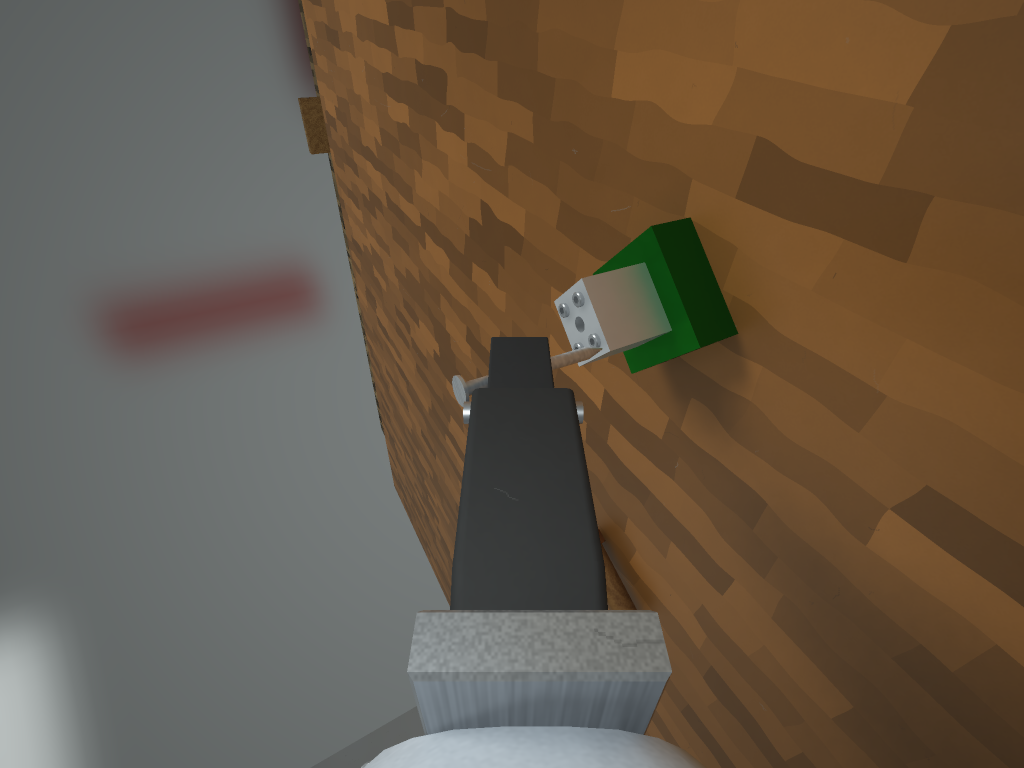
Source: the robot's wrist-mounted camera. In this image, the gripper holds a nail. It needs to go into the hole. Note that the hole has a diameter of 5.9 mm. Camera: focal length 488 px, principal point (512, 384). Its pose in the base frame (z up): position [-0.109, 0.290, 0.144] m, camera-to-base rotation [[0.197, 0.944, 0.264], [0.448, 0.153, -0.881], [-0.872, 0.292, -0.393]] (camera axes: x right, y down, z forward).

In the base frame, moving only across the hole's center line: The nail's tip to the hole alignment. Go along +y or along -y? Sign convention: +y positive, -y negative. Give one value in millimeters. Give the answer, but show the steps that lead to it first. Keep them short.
Move down in the image ≈ -10.3 mm, along [0.97, 0.24, 0.00]
Move farther from the camera ≈ 13.2 mm, along [0.24, -0.97, 0.00]
y: -10.3 × 0.24 + 13.2 × -0.97 = -15.3 mm
=> -15.3
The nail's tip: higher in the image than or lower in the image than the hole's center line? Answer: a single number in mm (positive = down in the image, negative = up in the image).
10.3
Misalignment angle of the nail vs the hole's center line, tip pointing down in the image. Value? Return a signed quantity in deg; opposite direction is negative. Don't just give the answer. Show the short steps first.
Tip at (602, 348)
50 mm back along its center line: (466, 389)
If it were straight, that would be at (465, 393)
The difference has a component of 4.3 px up in the image
At about 3.43 px/mm, that's 4.3 / 3.43 = 1.3 mm
Its back end leans asin(1.3 / 50) = 1° that way, so its tip points down in the image
=> 1
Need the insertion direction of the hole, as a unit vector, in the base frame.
[0.00, 0.00, -1.00]
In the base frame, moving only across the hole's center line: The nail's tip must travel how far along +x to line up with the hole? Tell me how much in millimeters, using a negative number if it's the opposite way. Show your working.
Move down in the image ≈ -10.3 mm, along [0.97, 0.24, 0.00]
Move farther from the camera ≈ 13.2 mm, along [0.24, -0.97, 0.00]
x: -10.3 × 0.97 + 13.2 × 0.24 = -6.8 mm
=> -6.8
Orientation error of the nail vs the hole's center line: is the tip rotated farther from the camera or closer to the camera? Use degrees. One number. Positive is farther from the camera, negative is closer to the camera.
2
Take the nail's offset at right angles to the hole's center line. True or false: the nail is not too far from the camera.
True
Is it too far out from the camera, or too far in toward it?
Too far in toward the camera, 13.2 mm.
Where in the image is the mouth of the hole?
(579, 324)
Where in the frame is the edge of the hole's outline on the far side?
(575, 326)
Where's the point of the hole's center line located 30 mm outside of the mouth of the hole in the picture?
(506, 346)
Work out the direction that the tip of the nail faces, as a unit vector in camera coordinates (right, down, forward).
[0.86, -0.26, 0.43]
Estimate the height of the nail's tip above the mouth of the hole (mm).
2.9 mm
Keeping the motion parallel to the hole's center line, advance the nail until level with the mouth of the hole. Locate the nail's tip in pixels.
(608, 346)
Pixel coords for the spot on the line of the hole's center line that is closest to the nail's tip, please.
(573, 326)
